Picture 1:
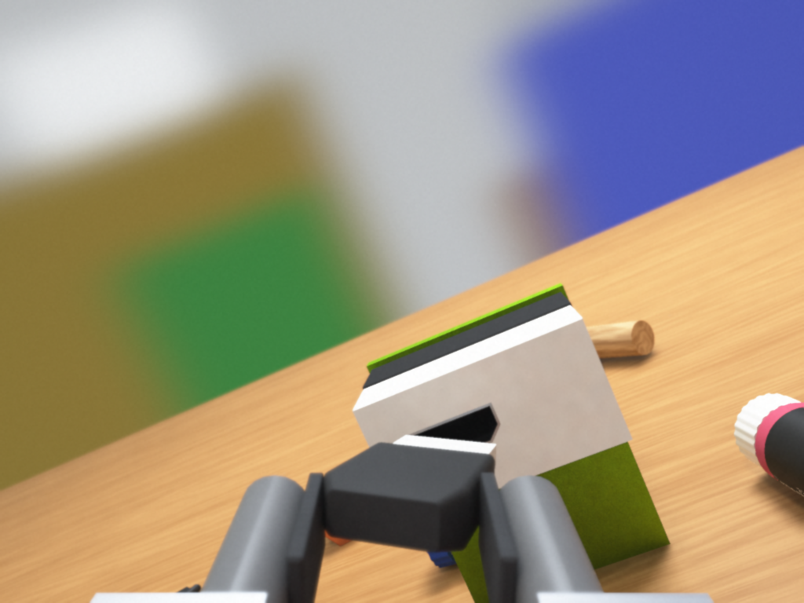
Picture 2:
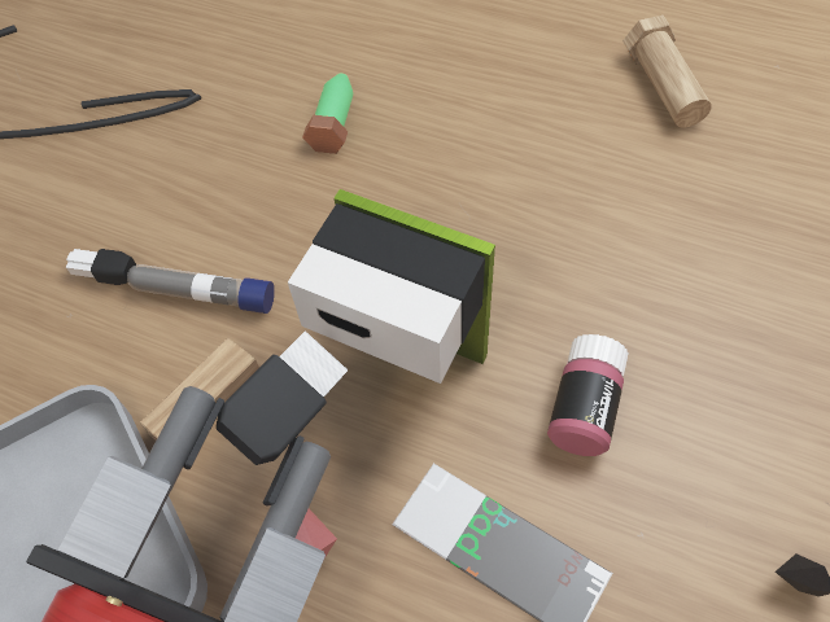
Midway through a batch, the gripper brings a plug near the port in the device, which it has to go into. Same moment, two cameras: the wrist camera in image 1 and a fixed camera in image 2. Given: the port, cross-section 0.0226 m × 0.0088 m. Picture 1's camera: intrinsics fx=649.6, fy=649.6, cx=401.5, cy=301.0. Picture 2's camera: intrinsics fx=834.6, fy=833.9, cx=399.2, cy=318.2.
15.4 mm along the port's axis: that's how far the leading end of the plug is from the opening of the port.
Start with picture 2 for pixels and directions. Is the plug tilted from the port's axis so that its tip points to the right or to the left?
Right
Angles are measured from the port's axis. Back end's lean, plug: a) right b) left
b
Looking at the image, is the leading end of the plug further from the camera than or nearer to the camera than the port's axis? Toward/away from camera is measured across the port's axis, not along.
Nearer
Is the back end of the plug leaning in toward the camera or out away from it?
toward
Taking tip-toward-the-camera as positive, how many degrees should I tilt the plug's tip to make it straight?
11 degrees
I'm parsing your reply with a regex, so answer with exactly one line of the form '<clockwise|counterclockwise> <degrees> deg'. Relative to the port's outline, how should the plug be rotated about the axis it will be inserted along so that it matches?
counterclockwise 24 deg
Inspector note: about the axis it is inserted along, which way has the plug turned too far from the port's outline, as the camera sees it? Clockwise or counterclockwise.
clockwise
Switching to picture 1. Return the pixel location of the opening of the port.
(456, 436)
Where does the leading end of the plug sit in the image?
(449, 456)
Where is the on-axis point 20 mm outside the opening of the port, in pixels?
(454, 467)
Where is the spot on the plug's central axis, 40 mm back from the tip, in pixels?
(398, 504)
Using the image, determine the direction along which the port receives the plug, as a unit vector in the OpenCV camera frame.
[0.10, -0.16, 0.98]
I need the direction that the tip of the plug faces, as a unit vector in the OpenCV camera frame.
[0.30, 0.02, 0.95]
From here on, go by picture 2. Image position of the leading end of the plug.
(323, 354)
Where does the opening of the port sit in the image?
(344, 324)
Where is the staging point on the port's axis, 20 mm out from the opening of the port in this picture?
(319, 366)
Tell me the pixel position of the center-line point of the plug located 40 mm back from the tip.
(255, 425)
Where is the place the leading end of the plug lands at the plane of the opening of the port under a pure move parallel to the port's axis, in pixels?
(342, 322)
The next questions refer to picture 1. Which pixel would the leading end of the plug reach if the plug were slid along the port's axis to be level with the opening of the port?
(451, 433)
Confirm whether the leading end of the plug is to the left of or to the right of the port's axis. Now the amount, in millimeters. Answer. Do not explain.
Left, 1.3 mm
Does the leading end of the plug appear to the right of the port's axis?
No
